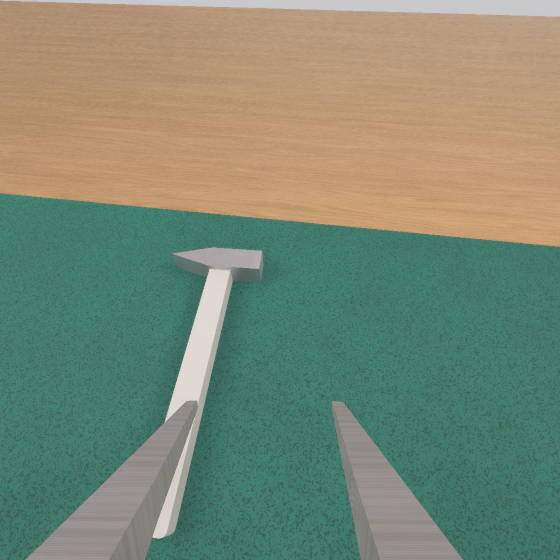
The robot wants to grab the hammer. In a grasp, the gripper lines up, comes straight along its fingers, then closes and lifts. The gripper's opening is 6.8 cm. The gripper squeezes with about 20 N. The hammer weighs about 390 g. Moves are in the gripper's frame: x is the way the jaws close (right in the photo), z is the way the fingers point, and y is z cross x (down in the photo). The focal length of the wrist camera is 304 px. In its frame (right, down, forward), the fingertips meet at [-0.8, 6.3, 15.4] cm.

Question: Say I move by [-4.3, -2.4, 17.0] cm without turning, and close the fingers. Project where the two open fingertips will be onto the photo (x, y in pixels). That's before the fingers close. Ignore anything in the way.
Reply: [200, 277] and [265, 277]

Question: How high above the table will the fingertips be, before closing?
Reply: 1.4 cm

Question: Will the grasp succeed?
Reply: Yes
